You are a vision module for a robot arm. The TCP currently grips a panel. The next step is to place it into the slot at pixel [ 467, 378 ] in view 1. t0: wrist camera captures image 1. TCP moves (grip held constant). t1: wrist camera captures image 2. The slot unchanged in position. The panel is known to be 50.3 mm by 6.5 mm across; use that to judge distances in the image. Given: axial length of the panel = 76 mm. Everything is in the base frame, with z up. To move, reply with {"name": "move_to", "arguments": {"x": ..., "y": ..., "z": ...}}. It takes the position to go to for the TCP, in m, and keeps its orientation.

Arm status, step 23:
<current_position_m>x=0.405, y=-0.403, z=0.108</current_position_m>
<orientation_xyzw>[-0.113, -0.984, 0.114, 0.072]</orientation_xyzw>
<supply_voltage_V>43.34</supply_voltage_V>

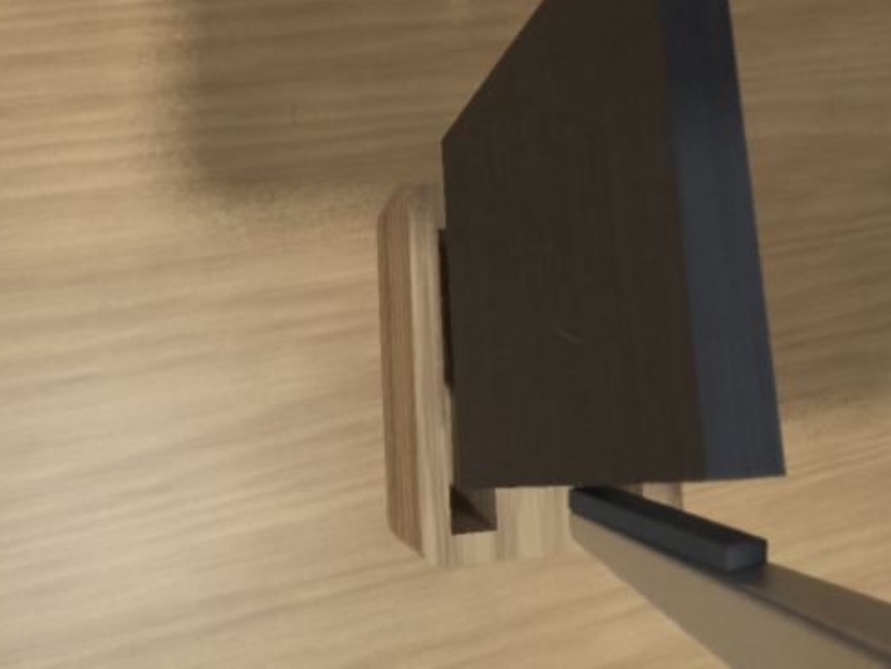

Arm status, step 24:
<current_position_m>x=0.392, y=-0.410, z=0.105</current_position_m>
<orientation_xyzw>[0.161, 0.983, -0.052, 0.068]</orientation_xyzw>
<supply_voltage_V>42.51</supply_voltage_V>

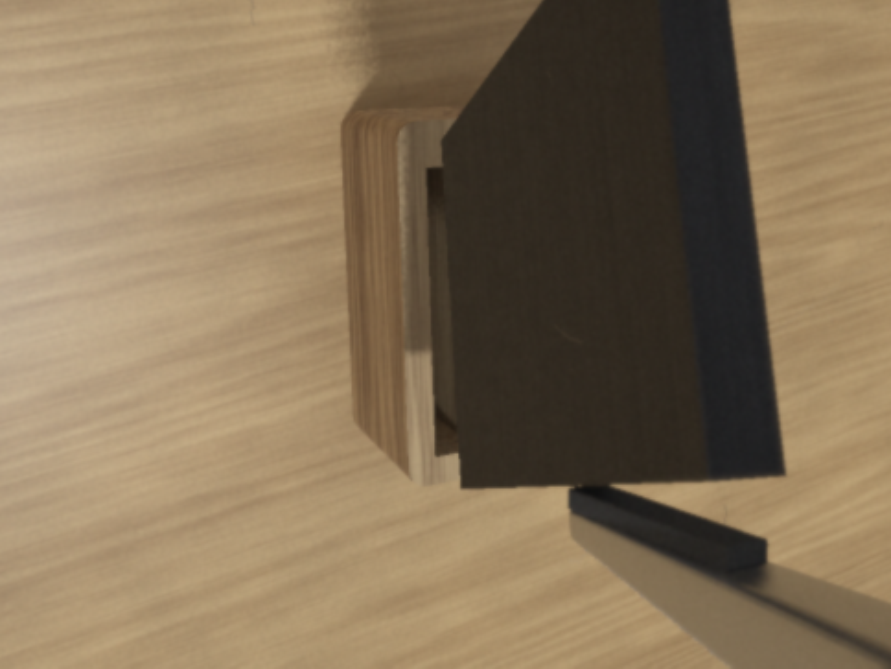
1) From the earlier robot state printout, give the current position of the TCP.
x=0.392, y=-0.410, z=0.105
